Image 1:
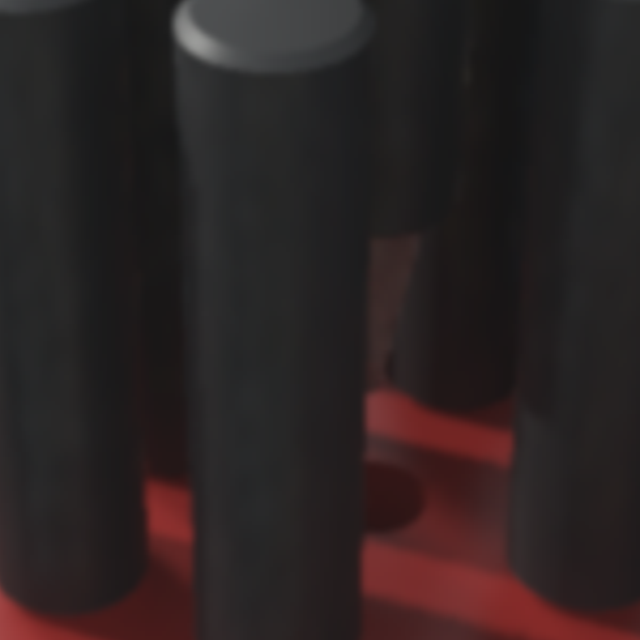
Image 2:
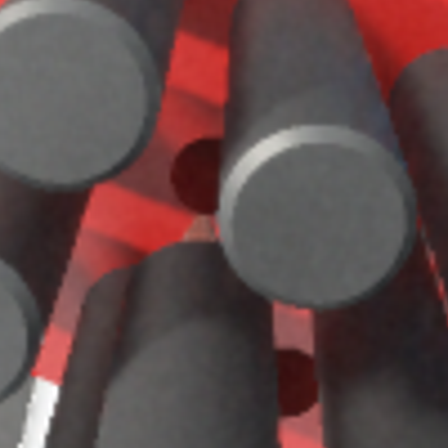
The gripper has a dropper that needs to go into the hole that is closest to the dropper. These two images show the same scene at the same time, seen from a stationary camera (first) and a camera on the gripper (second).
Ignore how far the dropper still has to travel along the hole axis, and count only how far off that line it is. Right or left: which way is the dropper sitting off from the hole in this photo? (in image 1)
left

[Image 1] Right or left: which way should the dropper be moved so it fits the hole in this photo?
right
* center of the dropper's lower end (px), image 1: (367, 389)
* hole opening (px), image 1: (372, 496)
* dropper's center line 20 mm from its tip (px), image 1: (374, 207)
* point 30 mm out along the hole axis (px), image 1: (379, 234)
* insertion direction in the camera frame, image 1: [0.03, 0.84, 0.55]
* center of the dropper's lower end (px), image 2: (202, 222)
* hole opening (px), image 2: (212, 176)
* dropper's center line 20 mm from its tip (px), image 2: (197, 299)
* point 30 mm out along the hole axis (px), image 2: (204, 275)
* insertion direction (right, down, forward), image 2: [0.05, -0.33, 0.94]
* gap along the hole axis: 13.5 mm
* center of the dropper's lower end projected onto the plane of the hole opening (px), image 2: (206, 182)
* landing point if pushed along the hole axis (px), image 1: (364, 502)

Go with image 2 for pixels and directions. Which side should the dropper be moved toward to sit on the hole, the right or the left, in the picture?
right

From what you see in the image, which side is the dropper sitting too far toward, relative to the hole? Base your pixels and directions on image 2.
The left
